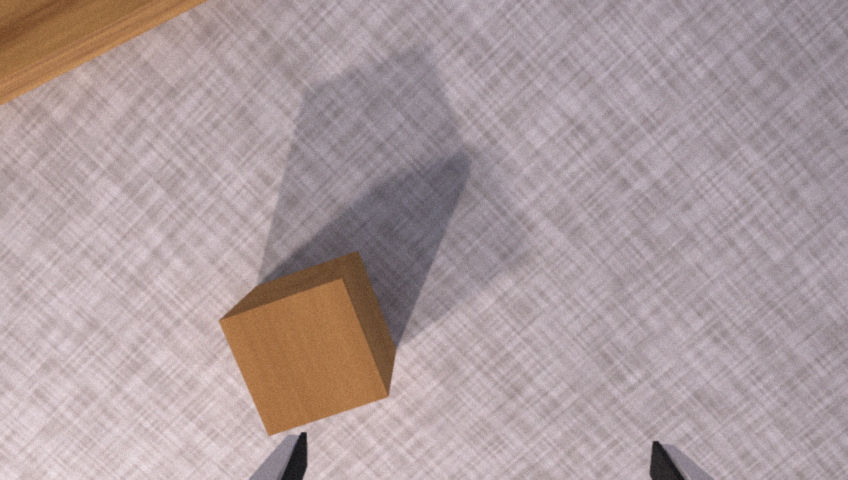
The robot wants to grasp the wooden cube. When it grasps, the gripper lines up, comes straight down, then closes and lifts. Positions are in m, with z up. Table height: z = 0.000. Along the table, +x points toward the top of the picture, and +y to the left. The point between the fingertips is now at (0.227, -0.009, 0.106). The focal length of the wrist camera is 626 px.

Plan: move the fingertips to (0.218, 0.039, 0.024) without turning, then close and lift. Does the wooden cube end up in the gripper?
Yes

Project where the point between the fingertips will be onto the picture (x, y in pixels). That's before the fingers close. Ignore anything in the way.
(311, 344)
